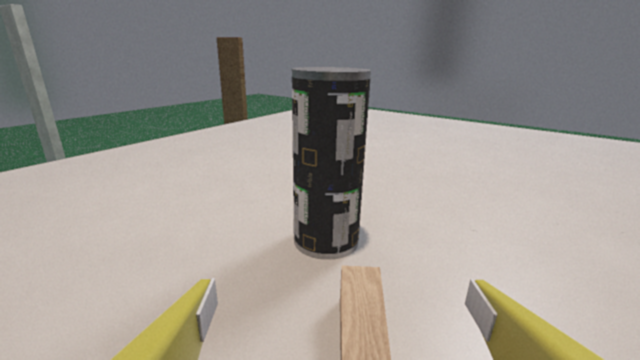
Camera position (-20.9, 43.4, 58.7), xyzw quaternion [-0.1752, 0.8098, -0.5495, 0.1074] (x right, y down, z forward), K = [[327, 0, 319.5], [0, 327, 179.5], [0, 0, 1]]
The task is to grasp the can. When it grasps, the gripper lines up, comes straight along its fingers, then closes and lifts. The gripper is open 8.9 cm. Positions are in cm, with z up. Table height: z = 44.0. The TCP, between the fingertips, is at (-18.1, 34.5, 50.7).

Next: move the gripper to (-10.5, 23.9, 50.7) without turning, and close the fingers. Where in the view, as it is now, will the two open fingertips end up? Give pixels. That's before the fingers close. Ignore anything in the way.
(231, 167) and (355, 168)

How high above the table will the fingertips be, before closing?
6.7 cm

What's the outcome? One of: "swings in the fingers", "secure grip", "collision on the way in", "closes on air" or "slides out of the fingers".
collision on the way in

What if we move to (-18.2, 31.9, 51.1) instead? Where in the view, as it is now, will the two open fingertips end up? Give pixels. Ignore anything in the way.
(258, 245) and (471, 246)

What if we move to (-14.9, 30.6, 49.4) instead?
(220, 244) and (395, 245)
